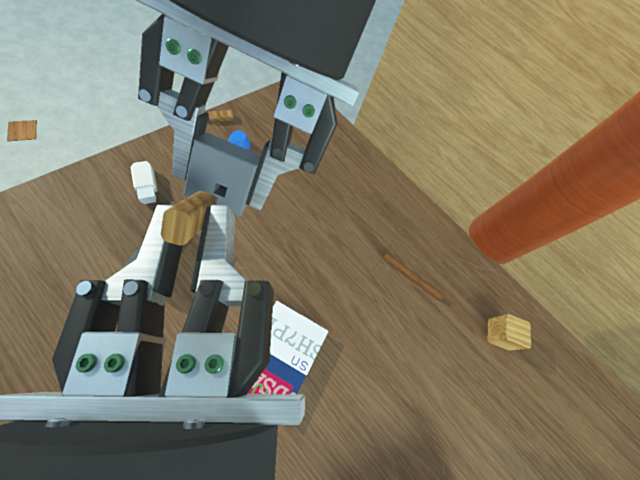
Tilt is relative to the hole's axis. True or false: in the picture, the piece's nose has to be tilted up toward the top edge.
True
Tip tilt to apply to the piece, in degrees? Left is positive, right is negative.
-4°
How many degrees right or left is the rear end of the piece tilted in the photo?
4° right.
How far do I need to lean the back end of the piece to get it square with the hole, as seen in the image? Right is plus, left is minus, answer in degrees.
-4°
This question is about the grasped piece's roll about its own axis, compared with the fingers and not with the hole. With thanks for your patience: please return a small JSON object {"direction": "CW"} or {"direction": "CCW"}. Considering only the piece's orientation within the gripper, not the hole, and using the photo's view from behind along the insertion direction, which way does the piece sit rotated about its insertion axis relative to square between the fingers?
{"direction": "CW"}
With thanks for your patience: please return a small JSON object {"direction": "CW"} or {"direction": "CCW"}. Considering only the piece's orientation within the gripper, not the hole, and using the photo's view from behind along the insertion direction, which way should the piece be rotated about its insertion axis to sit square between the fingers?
{"direction": "CCW"}
